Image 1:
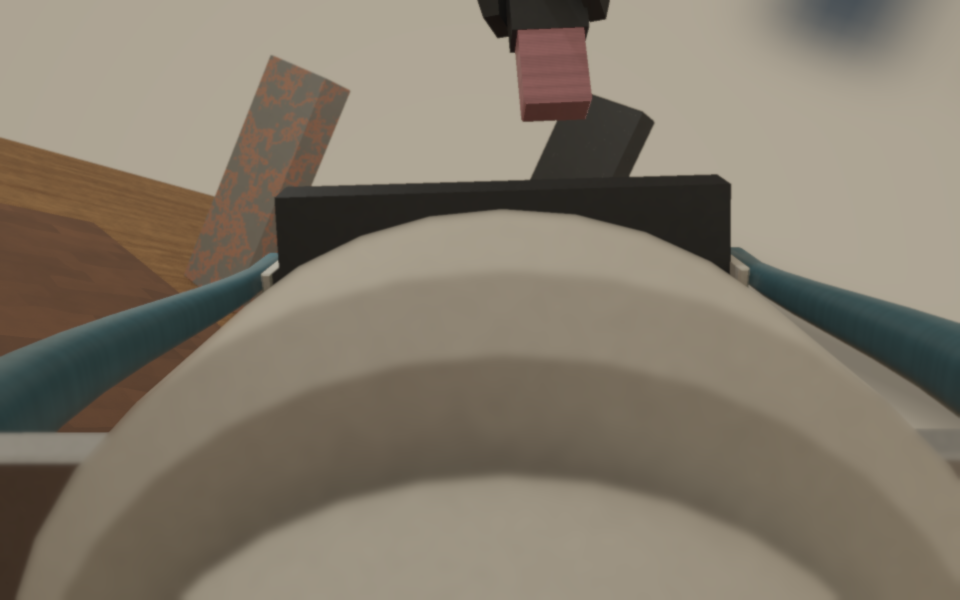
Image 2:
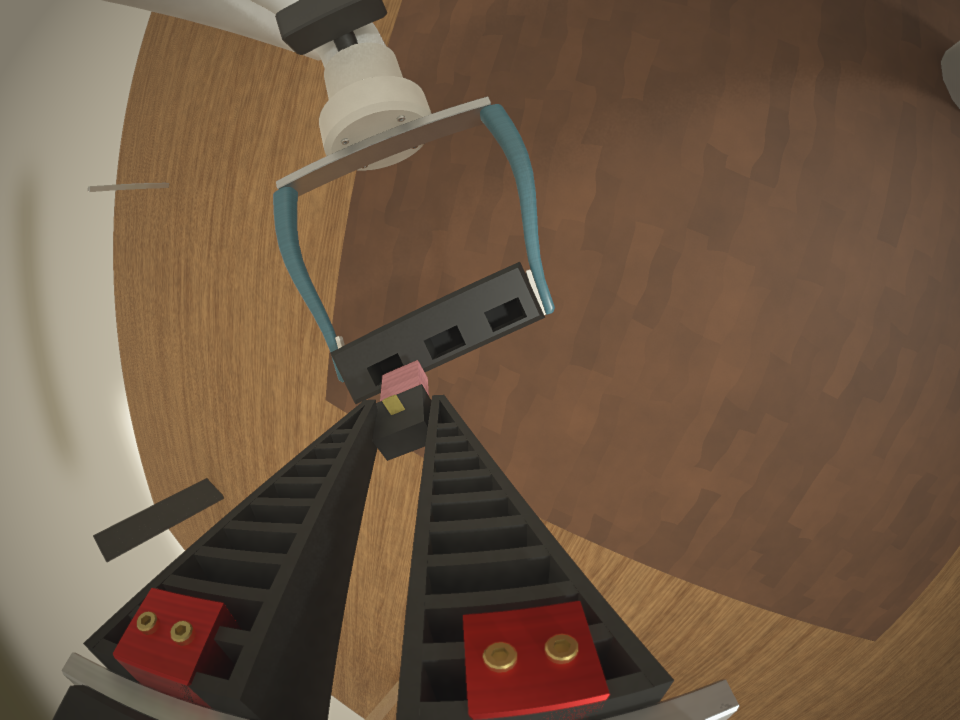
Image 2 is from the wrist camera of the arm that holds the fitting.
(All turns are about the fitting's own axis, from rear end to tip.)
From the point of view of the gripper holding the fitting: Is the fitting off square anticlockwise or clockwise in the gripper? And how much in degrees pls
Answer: 19 degrees anticlockwise
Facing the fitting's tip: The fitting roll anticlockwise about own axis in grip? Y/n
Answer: No
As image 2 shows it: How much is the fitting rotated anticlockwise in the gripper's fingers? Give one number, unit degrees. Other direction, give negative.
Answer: 19
